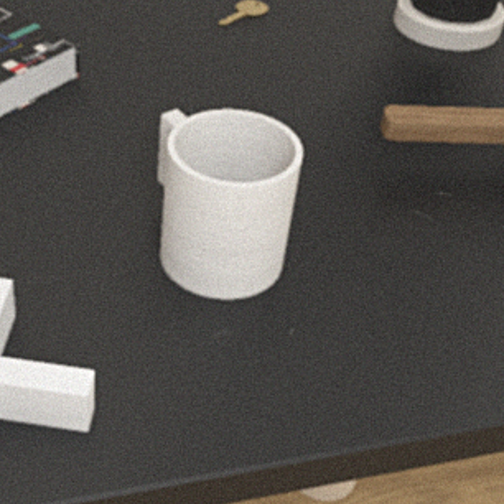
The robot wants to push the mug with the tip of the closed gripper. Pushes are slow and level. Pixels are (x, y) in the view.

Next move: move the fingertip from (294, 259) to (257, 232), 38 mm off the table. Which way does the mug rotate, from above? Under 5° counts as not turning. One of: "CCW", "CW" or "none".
none
